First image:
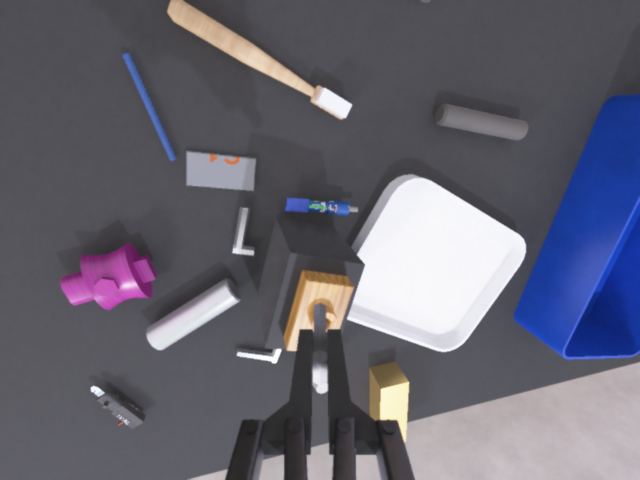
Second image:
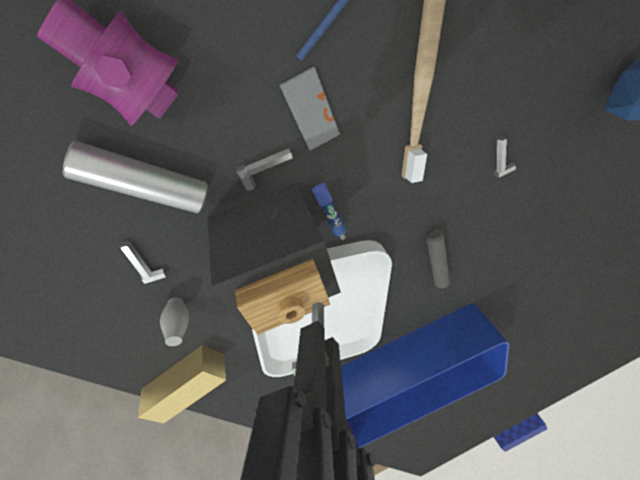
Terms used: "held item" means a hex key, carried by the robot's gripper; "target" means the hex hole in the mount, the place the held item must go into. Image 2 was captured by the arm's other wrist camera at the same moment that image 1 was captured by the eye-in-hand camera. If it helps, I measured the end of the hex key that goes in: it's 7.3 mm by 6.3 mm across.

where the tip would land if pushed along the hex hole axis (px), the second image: (313, 294)
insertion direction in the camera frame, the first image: [-0.24, -0.36, 0.90]
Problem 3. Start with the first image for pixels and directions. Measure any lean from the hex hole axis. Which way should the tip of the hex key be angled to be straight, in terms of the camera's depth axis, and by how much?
Away from the camera, 6°
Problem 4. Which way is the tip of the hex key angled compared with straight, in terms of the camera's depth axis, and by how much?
Toward the camera, 6°
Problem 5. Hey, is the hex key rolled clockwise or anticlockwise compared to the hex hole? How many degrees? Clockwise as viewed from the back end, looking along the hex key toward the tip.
17° anticlockwise
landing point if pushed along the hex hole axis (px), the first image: (316, 298)
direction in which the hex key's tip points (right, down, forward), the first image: [0.00, -0.54, 0.84]
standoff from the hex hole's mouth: 8.3 mm
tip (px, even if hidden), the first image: (319, 307)
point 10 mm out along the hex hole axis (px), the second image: (296, 330)
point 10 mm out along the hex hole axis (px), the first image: (329, 335)
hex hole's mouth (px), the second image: (292, 315)
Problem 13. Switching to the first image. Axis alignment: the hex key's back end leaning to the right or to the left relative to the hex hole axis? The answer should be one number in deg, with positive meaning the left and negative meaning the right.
17
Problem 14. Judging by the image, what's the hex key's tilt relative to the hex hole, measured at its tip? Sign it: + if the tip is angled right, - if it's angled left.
17°
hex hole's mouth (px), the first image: (325, 324)
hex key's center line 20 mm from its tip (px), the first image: (319, 337)
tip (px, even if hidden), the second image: (318, 306)
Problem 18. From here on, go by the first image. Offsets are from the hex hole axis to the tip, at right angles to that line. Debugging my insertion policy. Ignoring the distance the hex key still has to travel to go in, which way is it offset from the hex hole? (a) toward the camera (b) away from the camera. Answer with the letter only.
a
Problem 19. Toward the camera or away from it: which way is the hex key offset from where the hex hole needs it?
Toward
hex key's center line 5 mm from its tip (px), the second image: (318, 313)
